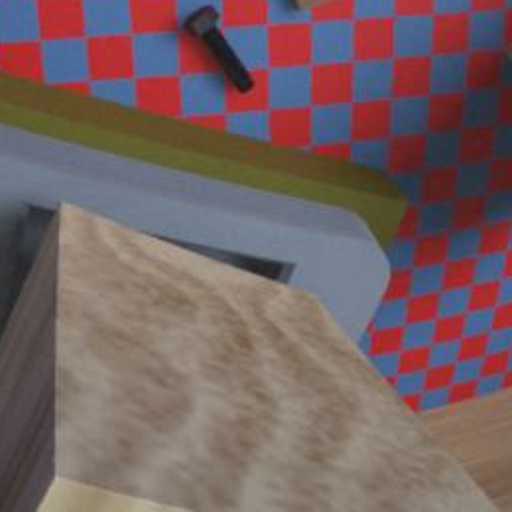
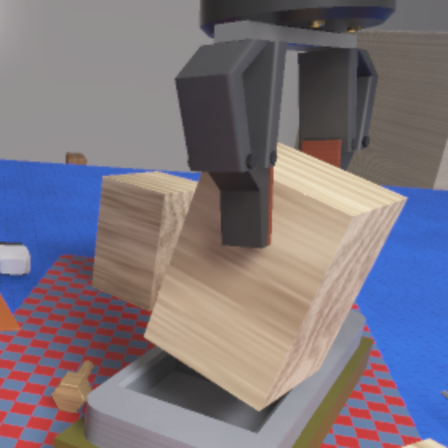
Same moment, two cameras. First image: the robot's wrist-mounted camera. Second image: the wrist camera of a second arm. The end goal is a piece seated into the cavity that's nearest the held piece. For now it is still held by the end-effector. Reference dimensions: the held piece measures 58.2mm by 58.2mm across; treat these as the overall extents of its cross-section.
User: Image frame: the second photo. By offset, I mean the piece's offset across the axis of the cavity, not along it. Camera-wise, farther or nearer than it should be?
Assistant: Nearer

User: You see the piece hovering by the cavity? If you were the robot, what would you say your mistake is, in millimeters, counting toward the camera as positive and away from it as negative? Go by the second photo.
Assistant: +2.4 mm

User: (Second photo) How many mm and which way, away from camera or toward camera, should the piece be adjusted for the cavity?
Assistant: 2.4 mm away from the camera.

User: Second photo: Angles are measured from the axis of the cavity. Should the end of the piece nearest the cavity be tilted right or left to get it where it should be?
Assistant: right

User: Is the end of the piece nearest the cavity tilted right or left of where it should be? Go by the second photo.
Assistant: left

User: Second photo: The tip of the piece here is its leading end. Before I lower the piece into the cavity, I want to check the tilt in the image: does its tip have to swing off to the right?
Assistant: Yes

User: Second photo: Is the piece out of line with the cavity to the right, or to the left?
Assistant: right

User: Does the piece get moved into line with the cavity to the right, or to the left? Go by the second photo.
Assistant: left

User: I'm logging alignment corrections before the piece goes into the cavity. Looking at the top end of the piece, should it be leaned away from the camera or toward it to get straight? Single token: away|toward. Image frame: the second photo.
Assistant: away

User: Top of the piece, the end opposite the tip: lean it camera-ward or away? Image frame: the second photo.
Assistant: Away

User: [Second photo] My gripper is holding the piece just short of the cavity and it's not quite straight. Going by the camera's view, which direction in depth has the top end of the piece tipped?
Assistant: Toward the camera

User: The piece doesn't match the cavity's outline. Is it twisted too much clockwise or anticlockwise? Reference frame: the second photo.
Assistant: clockwise
